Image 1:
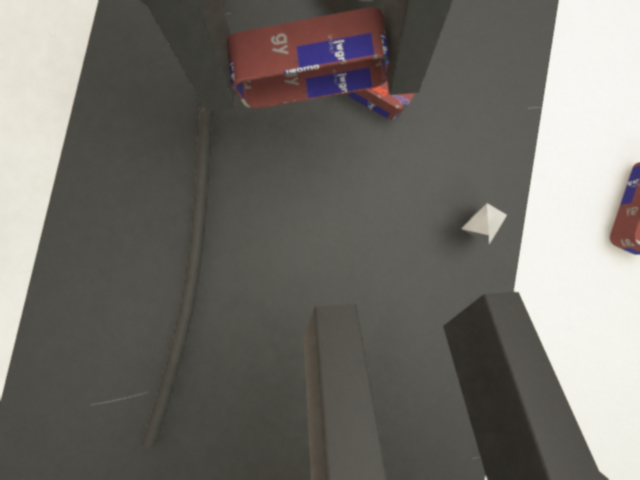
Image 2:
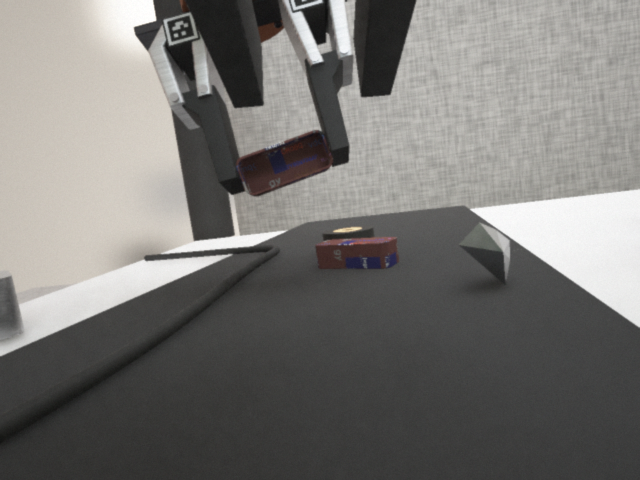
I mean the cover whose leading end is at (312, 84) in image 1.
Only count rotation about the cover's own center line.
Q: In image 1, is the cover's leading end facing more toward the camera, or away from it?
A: Toward

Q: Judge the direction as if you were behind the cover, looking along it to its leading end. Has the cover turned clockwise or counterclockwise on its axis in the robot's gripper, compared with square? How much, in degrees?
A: 5 degrees clockwise

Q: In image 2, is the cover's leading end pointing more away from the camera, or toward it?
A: Toward

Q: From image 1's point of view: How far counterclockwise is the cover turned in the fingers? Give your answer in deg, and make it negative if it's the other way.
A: 5
